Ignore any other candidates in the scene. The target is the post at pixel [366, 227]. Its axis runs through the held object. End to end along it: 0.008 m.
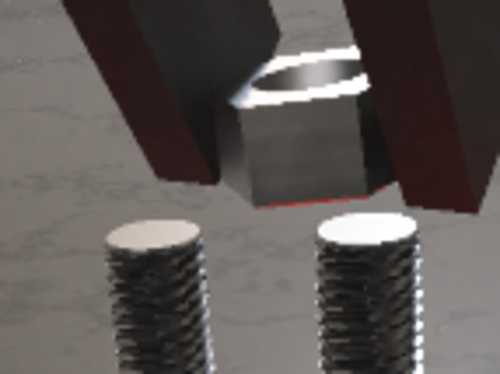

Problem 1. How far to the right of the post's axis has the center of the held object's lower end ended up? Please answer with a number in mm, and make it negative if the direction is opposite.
-3

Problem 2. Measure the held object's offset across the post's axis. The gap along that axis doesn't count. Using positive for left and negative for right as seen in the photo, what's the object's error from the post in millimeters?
+3 mm

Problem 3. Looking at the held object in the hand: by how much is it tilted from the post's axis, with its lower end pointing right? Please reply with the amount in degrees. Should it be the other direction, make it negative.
5

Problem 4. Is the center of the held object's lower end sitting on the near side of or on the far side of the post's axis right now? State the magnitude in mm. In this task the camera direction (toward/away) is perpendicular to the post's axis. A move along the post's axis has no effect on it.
Near side, 10 mm

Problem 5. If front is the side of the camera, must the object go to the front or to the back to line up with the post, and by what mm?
To the back, 10 mm.
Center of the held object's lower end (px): (327, 173)
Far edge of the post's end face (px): (365, 212)
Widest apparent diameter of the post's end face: 104 px
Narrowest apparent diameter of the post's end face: 32 px
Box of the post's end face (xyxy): [314, 211, 418, 244]
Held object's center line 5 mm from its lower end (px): (319, 116)
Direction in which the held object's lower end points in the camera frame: [0.20, 0.88, 0.43]
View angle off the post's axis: 72°
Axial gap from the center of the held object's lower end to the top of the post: 8 mm
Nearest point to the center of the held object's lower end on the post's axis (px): (363, 141)
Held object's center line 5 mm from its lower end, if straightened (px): (324, 115)
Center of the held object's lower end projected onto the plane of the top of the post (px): (330, 264)
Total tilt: 5°
